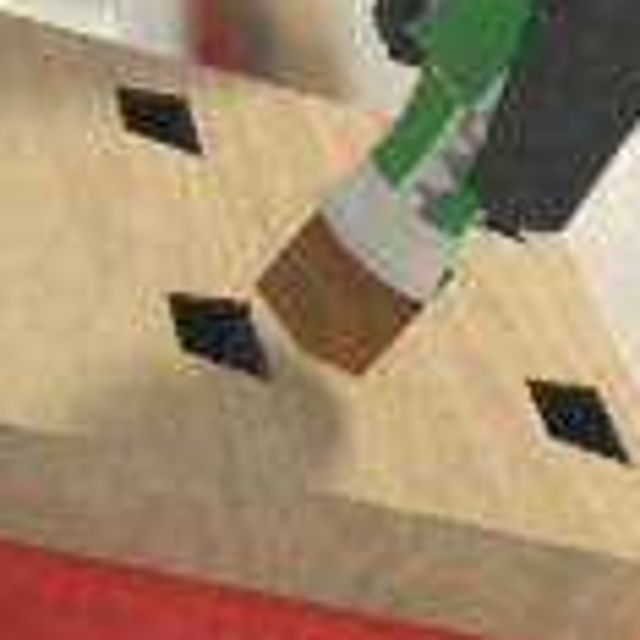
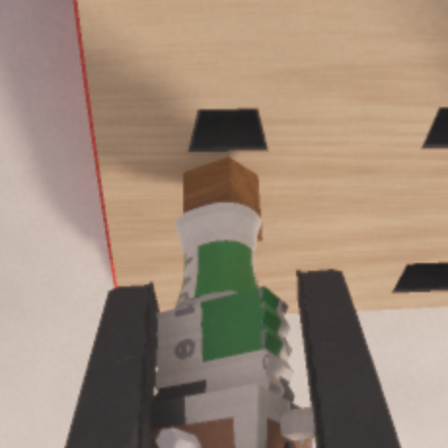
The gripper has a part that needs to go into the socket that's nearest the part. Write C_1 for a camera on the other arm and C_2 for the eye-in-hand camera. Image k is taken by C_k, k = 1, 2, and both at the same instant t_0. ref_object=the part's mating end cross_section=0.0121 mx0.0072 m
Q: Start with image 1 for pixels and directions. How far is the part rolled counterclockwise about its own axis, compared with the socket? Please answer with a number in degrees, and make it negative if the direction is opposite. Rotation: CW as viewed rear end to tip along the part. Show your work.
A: Across its tip, its midline runs from (268, 283) to (334, 370)
Matched to the socket, that would run from (289, 293) to (312, 360)
So it's rolled about 29° counterclockwise
Answer: 29
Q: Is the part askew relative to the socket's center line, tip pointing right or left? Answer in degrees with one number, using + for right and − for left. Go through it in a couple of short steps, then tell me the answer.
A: Tip at (301, 326)
20 mm back along its center line: (451, 155)
If it were straight, that would be at (388, 126)
The difference has a component of 69.7 px right
At about 11.82 px/mm, that's 69.7 / 11.82 = 5.9 mm
Its rear end leans asin(5.9 / 20) = 17° that way, so its tip points left
Answer: -17
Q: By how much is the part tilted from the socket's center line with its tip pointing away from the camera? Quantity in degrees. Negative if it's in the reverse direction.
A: -7
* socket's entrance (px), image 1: (216, 330)
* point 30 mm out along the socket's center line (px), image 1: (343, 25)
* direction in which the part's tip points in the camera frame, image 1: [-0.61, 0.65, 0.46]
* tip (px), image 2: (216, 174)
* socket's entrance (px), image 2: (228, 130)
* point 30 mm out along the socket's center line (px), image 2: (234, 254)
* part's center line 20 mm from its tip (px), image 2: (219, 281)
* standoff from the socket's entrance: 3.5 mm
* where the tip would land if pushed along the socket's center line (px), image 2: (216, 161)
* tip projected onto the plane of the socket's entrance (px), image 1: (286, 359)
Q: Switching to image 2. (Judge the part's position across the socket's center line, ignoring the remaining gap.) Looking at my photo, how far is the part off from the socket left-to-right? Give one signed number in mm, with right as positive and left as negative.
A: -2.2 mm
